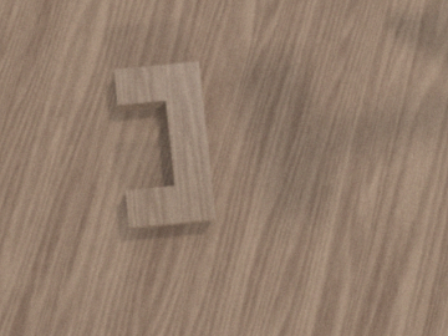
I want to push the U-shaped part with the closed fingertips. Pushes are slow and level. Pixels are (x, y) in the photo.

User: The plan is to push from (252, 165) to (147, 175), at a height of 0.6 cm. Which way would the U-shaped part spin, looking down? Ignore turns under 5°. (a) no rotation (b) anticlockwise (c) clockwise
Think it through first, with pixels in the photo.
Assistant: In the photo, it goes mostly left.
The center of mass is at (171, 145).
The push's line passes below the center of mass.
Pushing left, below the center of mass, turns it clockwise.
Answer: c
